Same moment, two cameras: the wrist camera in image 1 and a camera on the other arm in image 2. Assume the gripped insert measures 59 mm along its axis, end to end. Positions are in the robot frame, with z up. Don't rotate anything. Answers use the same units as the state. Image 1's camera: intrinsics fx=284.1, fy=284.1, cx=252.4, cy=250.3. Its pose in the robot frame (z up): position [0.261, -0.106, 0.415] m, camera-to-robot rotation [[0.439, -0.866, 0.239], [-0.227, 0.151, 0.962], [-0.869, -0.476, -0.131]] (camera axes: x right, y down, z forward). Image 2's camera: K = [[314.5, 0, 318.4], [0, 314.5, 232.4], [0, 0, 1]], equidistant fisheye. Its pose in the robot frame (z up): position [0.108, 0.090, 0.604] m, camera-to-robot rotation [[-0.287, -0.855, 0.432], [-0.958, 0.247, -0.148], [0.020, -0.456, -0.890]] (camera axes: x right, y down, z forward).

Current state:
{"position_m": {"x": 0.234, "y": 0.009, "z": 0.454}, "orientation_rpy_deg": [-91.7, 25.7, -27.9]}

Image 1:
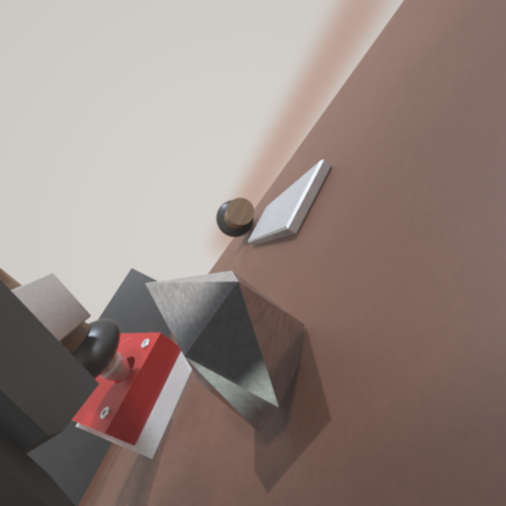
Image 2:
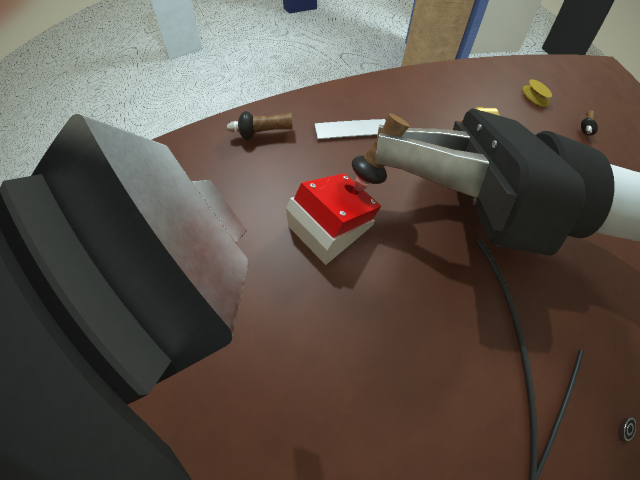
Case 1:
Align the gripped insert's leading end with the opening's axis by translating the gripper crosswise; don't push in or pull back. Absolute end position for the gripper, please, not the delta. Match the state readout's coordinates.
{"x": 0.234, "y": 0.013, "z": 0.456}
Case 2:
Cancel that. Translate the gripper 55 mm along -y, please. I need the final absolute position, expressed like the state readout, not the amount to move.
{"x": 0.234, "y": -0.046, "z": 0.454}
